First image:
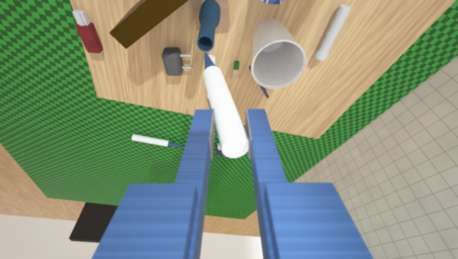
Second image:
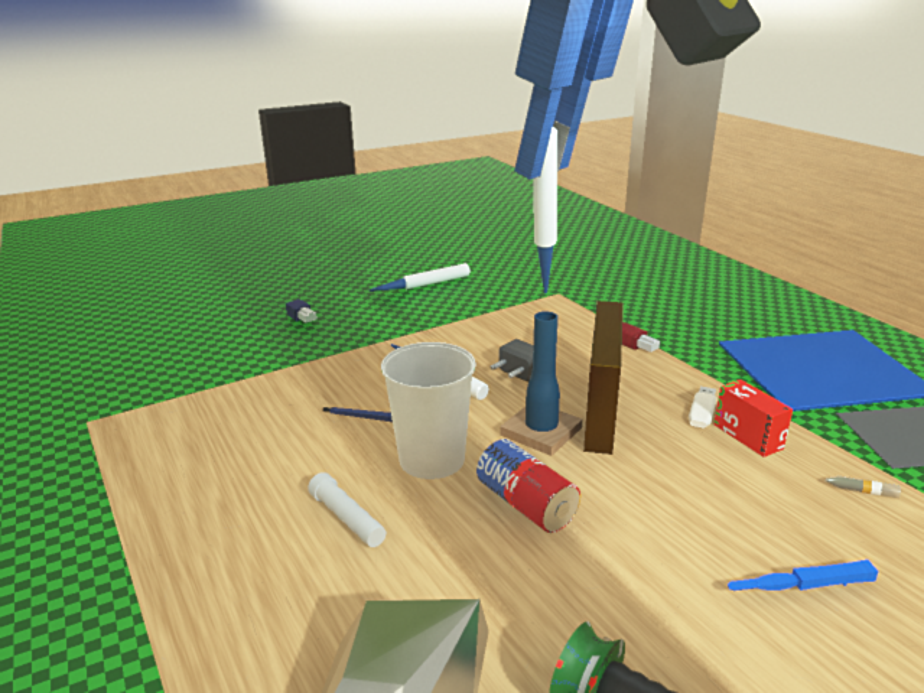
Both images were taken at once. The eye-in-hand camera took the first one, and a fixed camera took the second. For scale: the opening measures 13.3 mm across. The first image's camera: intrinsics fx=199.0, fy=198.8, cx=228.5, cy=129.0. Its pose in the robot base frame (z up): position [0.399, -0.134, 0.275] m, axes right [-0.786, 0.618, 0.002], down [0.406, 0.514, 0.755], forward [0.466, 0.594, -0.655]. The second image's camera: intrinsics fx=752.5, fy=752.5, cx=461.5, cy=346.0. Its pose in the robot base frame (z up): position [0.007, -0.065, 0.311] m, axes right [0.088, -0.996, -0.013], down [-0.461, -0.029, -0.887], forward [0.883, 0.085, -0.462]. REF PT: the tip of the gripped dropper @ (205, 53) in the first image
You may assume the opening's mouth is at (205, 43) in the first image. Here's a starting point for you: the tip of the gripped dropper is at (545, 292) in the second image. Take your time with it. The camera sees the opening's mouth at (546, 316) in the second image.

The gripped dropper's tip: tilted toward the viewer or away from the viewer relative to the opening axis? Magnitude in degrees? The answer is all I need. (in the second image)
away, 13 degrees
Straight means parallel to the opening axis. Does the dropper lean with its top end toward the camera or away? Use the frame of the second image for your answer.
toward
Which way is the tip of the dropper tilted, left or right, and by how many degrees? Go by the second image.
Right, 2 degrees
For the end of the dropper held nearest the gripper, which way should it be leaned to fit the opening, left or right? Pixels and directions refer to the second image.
right
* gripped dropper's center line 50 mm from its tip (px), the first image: (214, 81)
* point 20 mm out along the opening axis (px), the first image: (203, 54)
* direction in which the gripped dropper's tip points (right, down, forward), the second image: [0.08, 0.76, 0.65]
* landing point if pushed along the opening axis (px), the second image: (544, 316)
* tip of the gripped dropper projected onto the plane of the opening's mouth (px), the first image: (207, 43)
